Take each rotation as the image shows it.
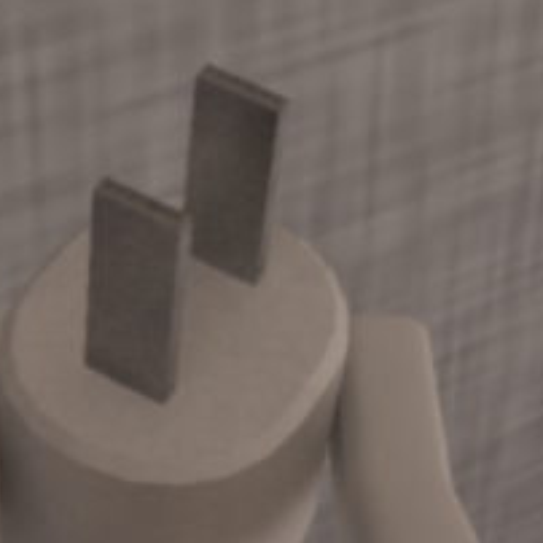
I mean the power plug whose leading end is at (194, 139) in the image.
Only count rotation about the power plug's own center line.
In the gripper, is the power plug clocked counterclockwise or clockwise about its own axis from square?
Clockwise
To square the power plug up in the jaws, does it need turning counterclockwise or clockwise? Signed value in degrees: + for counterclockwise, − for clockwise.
30
